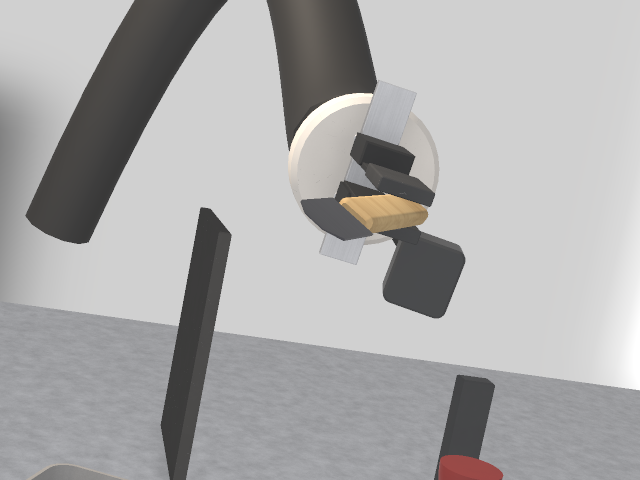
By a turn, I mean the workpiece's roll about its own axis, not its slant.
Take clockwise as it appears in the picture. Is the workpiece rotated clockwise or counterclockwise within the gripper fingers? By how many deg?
Clockwise, 19.3 degrees

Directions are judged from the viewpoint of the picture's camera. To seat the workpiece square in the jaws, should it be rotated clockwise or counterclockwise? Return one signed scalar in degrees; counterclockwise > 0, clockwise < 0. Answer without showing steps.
19.3
